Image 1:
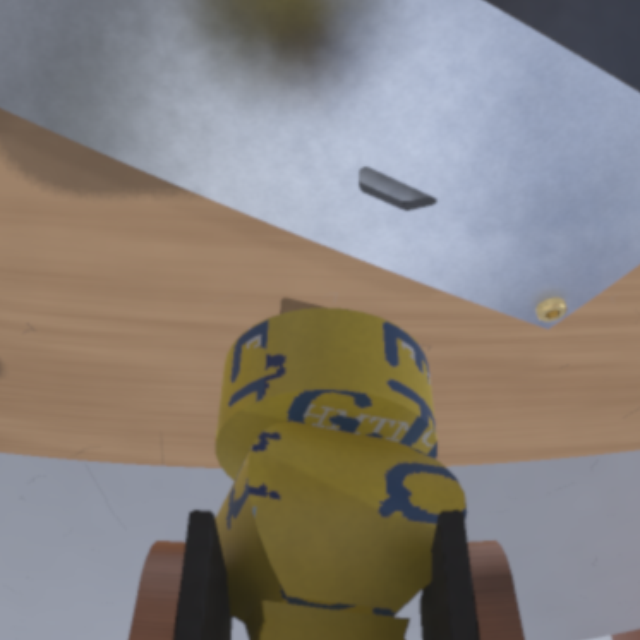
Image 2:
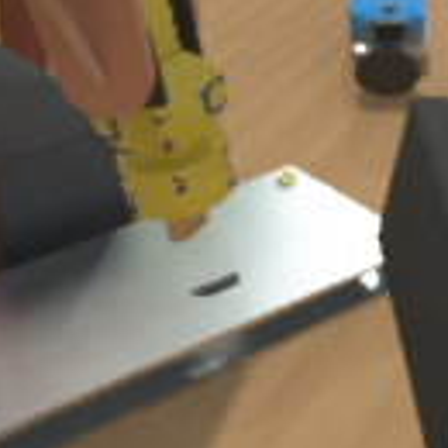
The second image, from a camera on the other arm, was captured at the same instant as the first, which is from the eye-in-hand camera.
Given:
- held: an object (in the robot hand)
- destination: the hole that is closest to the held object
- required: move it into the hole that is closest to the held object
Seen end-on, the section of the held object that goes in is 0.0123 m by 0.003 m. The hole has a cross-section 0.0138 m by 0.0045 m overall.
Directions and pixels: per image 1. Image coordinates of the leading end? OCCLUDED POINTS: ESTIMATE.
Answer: [326, 316]

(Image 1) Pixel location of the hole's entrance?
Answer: [393, 192]

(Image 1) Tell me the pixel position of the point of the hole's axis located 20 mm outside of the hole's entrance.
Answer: [412, 312]

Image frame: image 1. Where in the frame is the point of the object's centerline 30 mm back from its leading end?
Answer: [326, 535]

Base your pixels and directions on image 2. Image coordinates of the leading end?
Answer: [193, 229]

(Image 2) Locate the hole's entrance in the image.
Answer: [217, 286]

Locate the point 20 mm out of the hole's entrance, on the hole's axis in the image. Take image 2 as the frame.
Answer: [216, 209]

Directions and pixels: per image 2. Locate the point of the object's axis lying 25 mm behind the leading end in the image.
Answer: [165, 124]

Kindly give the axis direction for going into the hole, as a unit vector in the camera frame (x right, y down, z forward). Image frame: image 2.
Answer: [0.03, 0.89, 0.45]

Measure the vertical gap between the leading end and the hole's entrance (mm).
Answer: 20.7 mm

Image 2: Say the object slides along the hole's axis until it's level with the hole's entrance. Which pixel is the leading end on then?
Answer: [196, 311]

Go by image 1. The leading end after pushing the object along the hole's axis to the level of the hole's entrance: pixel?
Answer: [316, 189]

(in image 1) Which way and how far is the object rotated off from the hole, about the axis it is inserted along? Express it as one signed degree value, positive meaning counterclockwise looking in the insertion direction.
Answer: +17°

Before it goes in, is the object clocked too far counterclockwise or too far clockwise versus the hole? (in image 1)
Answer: counterclockwise

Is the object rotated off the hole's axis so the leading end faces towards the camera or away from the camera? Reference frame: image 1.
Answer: Away

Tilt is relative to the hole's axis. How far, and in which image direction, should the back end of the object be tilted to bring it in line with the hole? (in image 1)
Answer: 3° to the right

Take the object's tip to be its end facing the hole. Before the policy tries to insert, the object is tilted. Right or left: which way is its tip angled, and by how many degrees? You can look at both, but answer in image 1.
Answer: Right, 3 degrees

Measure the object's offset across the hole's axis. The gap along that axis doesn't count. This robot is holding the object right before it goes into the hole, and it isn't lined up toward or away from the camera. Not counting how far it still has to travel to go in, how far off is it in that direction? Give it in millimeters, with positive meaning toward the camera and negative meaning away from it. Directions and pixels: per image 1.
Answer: +2.6 mm
